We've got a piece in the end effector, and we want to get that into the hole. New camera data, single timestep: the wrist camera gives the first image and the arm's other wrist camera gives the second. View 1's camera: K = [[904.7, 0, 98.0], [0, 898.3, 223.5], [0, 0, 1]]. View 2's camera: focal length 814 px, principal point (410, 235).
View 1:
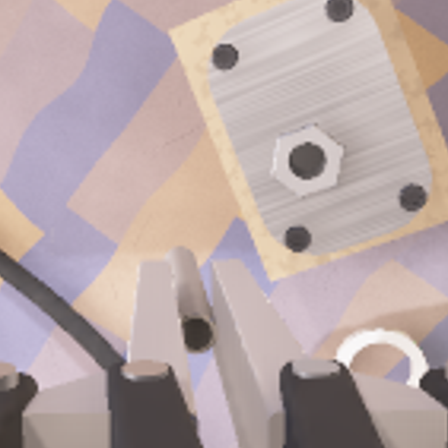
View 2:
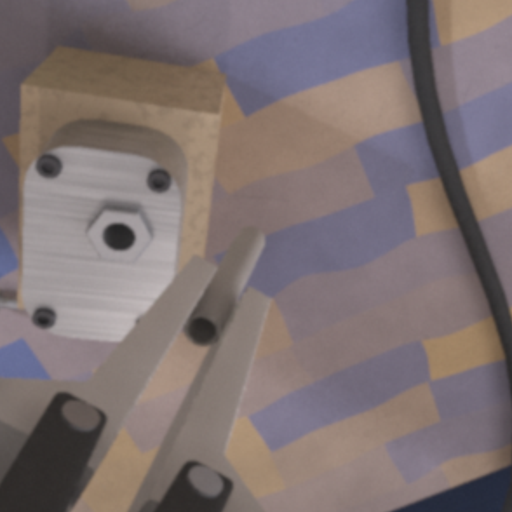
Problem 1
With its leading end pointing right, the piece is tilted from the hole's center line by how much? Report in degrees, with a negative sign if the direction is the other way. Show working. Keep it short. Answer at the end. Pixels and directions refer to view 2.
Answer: Leading end at (250, 240)
30 mm back along its center line: (222, 292)
If it were straight, that would be at (247, 307)
The difference has a component of 27.6 px left
At about 5.12 px/mm, that's 27.6 / 5.12 = 5.4 mm
Its back end leans asin(5.4 / 30) = 10° that way, so its leading end points right
Answer: 10
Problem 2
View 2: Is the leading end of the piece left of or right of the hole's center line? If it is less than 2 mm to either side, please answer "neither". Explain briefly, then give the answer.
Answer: Leading end at (250, 240), hole at (119, 236)
Gap along the axis ≈ 11.1 mm
Pushed straight in, it lands at (251, 219)
Its miss has a component of 126.2 px right
Scale that way ≈ 4.28 px/mm
Offset = 126.2 / 4.28 = 29.5 mm
Answer: Right
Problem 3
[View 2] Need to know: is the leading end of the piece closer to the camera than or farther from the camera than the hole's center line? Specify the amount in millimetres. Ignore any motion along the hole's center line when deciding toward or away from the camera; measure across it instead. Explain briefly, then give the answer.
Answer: Leading end at (250, 240), hole at (119, 236)
Gap along the axis ≈ 11.1 mm
Pushed straight in, it lands at (251, 219)
Its miss has a component of 42.8 px closer to the camera
Scale that way ≈ 3.71 px/mm
Offset = 42.8 / 3.71 = 11.5 mm
Answer: 11.5 mm closer
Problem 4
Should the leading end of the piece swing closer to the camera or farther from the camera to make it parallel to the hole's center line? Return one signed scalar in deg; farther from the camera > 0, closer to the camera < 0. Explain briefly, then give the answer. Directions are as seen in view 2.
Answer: If it were straight, the piece would be seen about 27° from end-on
It's seen about 23° from end-on
Its back end leans 27 - 23 = 4° closer to the camera, so its leading end points farther from the camera
Answer: -4
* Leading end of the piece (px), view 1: (179, 262)
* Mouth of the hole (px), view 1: (307, 161)
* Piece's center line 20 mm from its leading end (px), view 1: (185, 288)
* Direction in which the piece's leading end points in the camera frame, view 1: [0.03, -0.19, 0.98]
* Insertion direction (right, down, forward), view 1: [0.23, -0.18, 0.96]
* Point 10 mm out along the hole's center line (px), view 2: (111, 256)
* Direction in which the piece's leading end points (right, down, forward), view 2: [0.00, -0.34, 0.94]
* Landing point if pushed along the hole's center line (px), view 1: (186, 251)
